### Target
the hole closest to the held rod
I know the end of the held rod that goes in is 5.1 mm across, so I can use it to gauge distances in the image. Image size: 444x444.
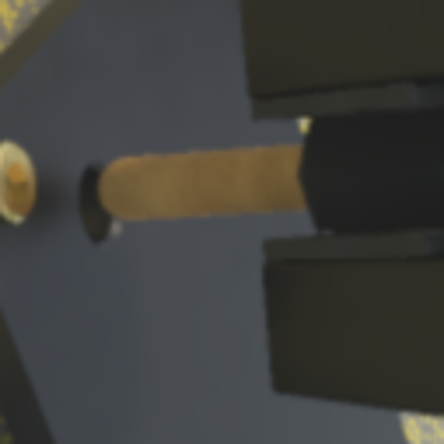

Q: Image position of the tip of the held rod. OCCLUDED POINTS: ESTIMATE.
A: (104, 190)

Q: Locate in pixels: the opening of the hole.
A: (100, 205)

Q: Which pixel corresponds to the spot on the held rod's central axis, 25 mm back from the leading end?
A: (388, 171)

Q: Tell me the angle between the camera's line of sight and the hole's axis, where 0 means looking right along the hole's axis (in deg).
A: 61°

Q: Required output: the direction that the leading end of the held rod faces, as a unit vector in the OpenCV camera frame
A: [-0.75, 0.09, 0.66]

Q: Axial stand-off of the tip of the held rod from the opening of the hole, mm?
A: 1.8 mm

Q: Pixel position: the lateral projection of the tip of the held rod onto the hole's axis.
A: (119, 203)

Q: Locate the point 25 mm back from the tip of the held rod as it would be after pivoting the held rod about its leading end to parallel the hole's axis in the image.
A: (396, 158)

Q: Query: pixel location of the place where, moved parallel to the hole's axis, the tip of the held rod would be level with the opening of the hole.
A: (85, 192)

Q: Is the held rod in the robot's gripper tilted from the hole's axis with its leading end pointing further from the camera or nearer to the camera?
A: Further

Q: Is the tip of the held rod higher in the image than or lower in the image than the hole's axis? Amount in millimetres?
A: Higher, 1.2 mm

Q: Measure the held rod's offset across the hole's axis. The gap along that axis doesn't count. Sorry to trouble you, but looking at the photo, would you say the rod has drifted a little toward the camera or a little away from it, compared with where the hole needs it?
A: toward

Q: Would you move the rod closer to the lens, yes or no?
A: No

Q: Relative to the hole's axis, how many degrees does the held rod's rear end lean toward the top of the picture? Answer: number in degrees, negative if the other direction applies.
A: -2

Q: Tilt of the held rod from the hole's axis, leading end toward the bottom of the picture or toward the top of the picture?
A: Up
